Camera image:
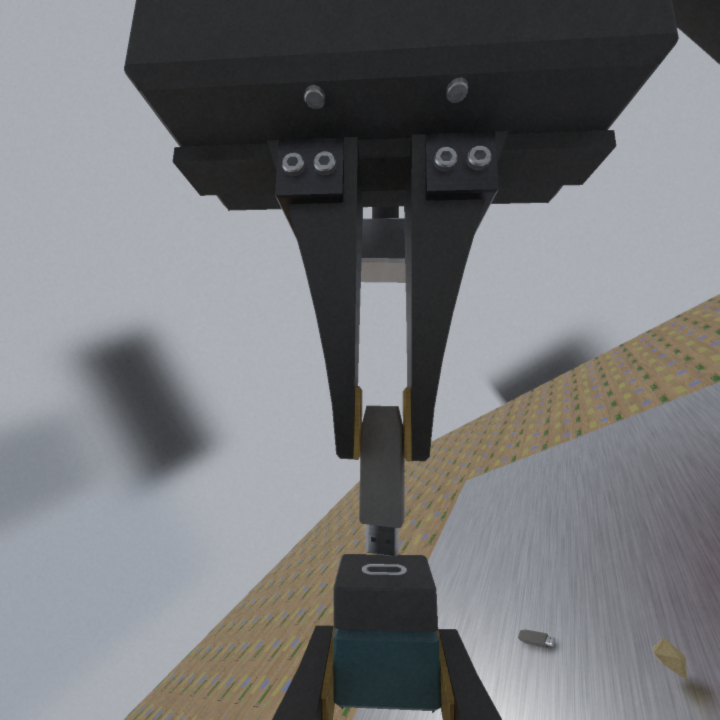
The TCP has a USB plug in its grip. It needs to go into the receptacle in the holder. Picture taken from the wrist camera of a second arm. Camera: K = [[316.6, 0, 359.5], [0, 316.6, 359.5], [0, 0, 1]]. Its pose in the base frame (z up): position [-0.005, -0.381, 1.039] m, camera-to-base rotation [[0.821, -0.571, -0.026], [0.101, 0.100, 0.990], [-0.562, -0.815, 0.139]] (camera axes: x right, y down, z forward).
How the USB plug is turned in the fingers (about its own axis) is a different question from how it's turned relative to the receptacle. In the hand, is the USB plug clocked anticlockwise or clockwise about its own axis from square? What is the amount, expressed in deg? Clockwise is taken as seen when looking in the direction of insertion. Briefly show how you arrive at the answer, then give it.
Across its tip, its midline runs from (365, 550) to (398, 555)
Square in the fingers, that would run from (365, 552) to (398, 554)
So it's rolled about 13° clockwise
Answer: 13° clockwise

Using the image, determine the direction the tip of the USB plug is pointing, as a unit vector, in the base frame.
[-0.57, -0.07, -0.82]

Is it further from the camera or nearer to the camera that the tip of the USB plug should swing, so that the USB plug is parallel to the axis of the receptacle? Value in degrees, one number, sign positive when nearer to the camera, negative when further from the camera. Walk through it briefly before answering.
If it were straight, the USB plug would be seen about 67° from end-on
It's seen about 69° from end-on
Its back end leans 69 - 67 = 2° further from the camera, so its tip points nearer to the camera
Answer: -2

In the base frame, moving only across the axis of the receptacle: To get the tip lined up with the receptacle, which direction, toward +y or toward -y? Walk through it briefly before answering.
Move to the right ≈ 0.5 mm, along [0.83, 0.04, -0.55]
Move further from the camera ≈ -1.5 mm, along [-0.06, 1.00, -0.02]
y: 0.5 × 0.04 + -1.5 × 1.0 = -1.5 mm
Answer: -y

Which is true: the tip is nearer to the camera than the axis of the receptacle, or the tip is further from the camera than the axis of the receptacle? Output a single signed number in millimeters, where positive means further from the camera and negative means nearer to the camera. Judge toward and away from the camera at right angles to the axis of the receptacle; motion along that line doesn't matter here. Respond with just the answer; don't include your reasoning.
1.5

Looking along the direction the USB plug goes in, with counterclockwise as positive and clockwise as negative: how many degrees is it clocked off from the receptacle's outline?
-13°

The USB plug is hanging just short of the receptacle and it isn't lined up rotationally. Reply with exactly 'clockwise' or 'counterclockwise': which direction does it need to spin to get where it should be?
counterclockwise

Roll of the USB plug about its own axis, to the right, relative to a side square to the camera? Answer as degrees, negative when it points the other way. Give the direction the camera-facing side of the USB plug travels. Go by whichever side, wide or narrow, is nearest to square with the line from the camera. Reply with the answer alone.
-12

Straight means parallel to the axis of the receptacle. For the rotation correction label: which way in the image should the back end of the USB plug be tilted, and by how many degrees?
Left, 2°

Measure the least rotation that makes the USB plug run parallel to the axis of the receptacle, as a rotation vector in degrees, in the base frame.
[1, -2, -1]

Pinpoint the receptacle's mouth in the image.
(384, 569)

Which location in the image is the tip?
(381, 553)

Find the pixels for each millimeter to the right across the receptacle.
4.2

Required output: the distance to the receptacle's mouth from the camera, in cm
9.2 cm

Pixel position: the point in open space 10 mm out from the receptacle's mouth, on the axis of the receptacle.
(383, 525)

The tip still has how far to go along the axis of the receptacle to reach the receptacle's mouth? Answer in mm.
3.0 mm

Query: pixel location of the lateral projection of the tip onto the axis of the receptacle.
(383, 556)

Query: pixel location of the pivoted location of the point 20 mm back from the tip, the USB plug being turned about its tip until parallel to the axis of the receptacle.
(379, 469)

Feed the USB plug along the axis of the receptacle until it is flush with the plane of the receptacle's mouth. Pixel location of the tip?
(382, 566)
